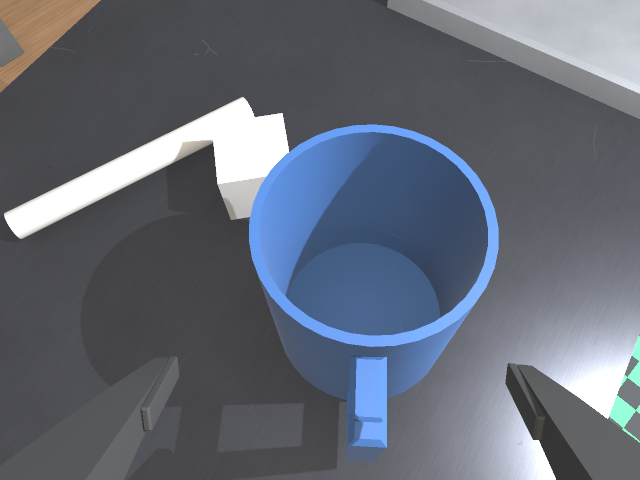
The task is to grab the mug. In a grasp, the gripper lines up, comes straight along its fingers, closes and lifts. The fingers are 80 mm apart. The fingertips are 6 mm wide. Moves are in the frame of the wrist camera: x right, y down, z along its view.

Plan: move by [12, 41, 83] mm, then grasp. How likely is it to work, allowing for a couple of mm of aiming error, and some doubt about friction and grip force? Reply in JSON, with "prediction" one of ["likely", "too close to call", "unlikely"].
{"prediction": "likely"}

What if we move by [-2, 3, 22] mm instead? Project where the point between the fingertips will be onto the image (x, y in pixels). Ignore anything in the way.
[329, 361]

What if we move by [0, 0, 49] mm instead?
[333, 334]

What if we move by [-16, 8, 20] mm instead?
[282, 380]

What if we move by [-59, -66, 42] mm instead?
[153, 132]

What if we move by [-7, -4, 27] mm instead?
[313, 334]

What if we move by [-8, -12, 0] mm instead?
[309, 321]

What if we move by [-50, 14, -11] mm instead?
[120, 445]

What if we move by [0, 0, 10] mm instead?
[339, 360]
